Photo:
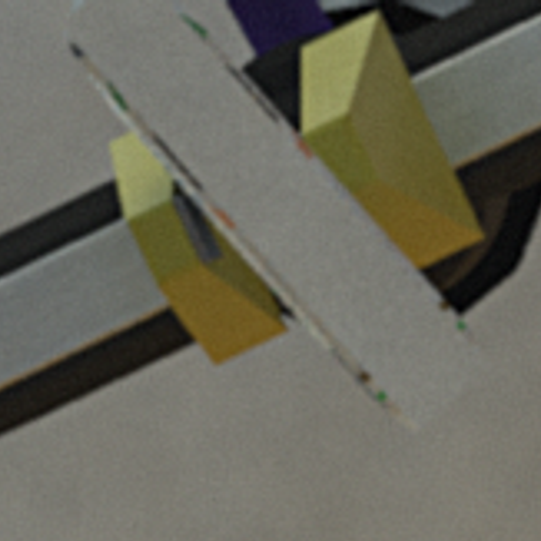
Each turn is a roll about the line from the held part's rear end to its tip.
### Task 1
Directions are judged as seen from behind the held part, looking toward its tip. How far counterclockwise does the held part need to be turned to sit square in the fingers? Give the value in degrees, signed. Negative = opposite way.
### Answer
16
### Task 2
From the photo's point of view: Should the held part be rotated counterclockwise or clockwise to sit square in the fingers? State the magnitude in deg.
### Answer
16° clockwise
